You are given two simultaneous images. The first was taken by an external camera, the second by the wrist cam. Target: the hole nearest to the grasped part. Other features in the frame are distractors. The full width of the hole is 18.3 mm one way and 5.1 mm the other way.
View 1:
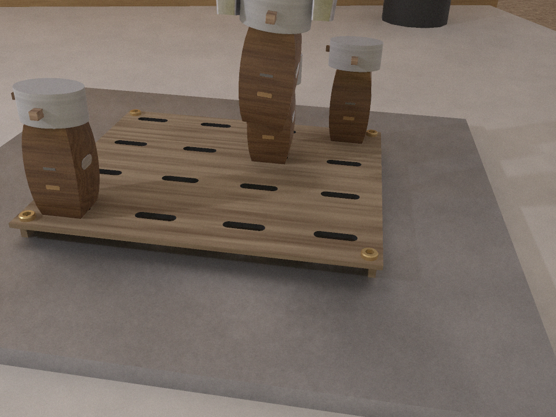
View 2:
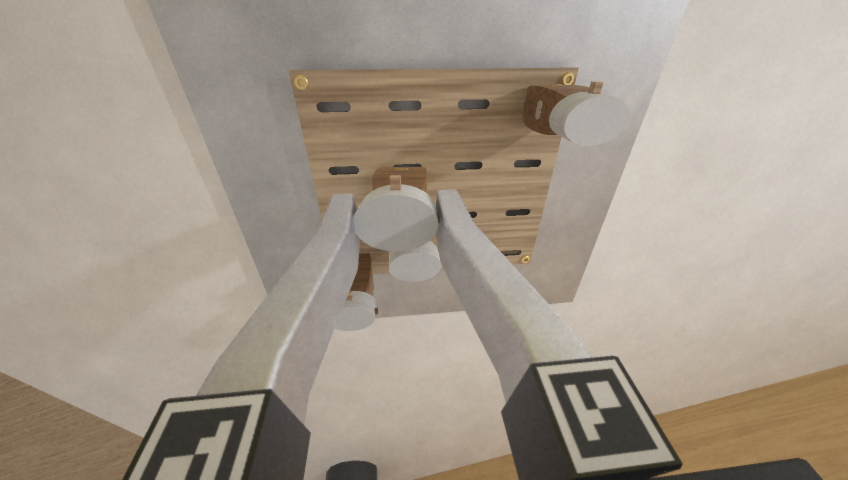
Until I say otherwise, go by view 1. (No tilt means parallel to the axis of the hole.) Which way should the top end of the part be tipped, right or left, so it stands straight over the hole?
It should be tipped left.
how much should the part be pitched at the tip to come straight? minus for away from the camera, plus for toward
+9°
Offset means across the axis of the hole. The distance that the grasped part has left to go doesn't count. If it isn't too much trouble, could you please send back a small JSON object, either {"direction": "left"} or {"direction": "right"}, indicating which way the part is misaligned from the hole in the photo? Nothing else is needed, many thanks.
{"direction": "right"}
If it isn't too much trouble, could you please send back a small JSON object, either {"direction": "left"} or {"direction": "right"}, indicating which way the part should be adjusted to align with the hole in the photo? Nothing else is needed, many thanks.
{"direction": "left"}
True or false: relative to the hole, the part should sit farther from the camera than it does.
True
